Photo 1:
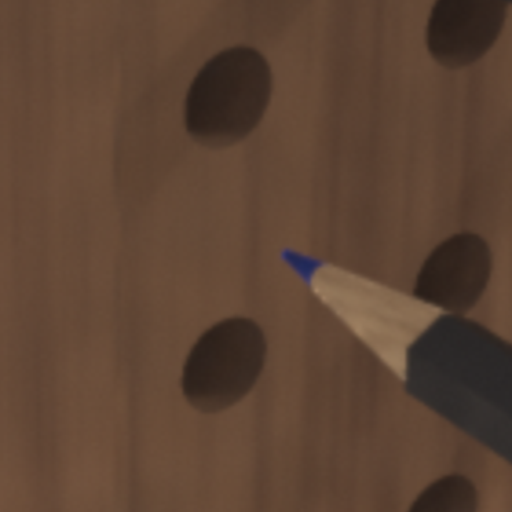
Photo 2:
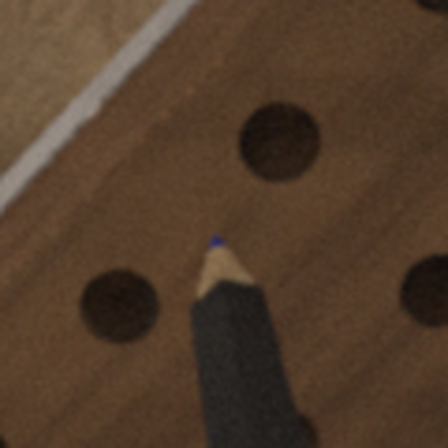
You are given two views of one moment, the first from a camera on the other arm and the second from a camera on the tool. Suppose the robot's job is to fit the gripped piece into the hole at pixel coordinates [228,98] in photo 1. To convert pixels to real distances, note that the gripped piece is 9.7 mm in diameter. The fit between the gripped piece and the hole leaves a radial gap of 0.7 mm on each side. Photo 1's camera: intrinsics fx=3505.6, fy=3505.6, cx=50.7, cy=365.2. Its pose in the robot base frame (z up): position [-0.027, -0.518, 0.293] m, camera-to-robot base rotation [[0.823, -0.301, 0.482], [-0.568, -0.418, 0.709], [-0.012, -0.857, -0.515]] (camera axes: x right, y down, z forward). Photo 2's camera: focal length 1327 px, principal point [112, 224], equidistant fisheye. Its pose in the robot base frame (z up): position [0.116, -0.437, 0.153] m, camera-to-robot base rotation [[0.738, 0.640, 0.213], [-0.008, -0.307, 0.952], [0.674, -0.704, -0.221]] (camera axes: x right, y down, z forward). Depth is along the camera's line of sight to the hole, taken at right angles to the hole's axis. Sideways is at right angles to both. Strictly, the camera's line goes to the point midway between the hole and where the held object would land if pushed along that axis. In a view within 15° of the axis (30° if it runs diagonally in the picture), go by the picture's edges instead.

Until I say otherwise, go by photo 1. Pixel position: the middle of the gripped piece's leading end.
[285, 253]

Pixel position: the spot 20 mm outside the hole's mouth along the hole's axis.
[356, 175]

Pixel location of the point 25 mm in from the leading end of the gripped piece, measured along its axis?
[453, 365]

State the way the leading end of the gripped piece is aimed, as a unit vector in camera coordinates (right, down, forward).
[-0.59, -0.44, 0.68]

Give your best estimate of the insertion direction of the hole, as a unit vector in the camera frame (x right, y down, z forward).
[-0.57, -0.42, 0.71]

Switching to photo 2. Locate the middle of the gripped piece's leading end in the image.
[215, 240]

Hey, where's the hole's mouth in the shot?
[279, 142]

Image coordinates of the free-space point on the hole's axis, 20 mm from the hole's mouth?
[302, 186]

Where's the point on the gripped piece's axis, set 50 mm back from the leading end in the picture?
[256, 440]

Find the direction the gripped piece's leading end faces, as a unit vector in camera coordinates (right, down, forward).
[0.00, -0.35, 0.94]

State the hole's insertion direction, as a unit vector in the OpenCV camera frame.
[-0.01, -0.31, 0.95]

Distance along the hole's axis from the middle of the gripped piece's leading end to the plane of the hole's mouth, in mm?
9.1 mm

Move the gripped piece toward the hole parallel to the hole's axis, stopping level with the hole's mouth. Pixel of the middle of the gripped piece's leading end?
[210, 218]

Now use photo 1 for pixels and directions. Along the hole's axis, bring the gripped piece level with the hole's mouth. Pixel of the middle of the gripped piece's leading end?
[229, 217]

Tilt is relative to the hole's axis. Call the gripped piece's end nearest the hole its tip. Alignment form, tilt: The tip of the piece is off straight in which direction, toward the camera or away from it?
The tip is off straight by 2° toward the camera.

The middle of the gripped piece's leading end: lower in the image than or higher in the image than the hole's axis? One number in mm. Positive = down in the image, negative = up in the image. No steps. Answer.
10.0

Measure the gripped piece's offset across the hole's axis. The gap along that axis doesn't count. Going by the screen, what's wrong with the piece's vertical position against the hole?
It's low

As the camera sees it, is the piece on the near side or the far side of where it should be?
the far side

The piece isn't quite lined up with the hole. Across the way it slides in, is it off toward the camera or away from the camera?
away
